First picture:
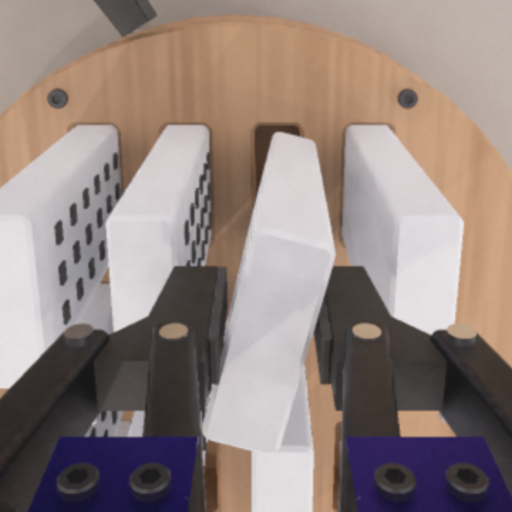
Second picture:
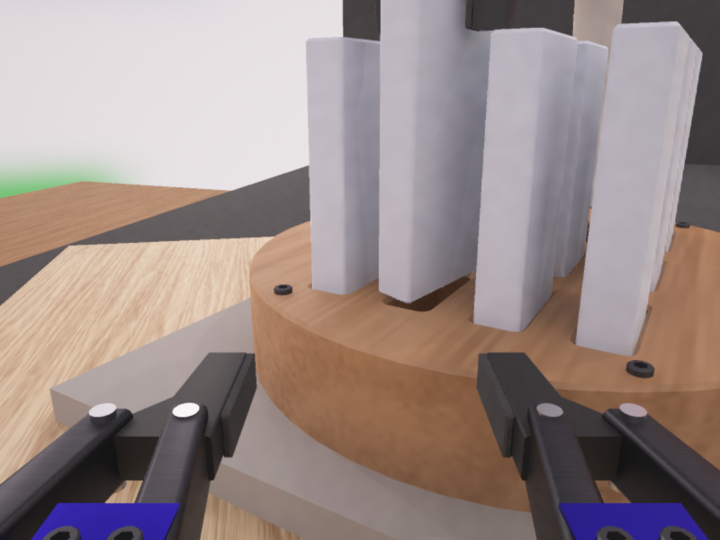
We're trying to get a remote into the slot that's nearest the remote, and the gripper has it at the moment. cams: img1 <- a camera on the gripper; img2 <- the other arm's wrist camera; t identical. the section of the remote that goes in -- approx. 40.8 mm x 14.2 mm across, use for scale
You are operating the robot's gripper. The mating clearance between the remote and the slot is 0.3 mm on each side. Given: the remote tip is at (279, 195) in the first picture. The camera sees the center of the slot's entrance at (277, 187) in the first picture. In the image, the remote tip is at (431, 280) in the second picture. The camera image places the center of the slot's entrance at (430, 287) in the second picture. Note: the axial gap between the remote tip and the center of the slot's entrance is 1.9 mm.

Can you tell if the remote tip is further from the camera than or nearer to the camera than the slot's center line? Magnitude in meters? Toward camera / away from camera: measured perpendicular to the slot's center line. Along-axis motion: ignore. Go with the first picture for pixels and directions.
0.0021 m further

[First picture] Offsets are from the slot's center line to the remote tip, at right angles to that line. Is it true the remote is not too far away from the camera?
No

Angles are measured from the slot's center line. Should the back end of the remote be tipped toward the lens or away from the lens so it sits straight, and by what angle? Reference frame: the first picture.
Away from the lens, 5°

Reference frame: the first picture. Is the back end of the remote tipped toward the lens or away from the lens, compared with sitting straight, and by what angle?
Toward the lens, 5°

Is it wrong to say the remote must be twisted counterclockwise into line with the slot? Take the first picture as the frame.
No

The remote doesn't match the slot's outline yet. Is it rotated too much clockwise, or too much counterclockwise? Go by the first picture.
It's rotated too much clockwise.

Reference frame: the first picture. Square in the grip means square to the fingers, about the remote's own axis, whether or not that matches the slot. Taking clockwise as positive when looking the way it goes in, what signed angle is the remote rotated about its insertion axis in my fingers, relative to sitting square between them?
14°

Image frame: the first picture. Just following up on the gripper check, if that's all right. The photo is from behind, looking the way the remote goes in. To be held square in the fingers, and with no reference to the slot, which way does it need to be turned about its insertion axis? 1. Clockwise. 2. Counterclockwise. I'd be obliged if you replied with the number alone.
2

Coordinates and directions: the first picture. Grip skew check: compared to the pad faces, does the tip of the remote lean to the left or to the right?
right
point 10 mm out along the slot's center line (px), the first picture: (277, 197)
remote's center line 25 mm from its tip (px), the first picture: (278, 216)
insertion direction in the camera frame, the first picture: [0.00, -0.28, 0.96]
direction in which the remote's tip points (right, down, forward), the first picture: [0.04, -0.20, 0.98]
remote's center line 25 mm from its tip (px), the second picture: (434, 211)
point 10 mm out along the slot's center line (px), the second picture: (431, 260)
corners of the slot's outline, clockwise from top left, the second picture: (383, 302), (435, 268), (472, 274), (424, 311)
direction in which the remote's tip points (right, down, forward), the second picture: [0.00, 0.92, 0.39]
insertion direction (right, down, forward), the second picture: [0.00, 0.95, 0.30]
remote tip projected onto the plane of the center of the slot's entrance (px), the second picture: (431, 285)
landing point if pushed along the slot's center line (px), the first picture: (279, 193)
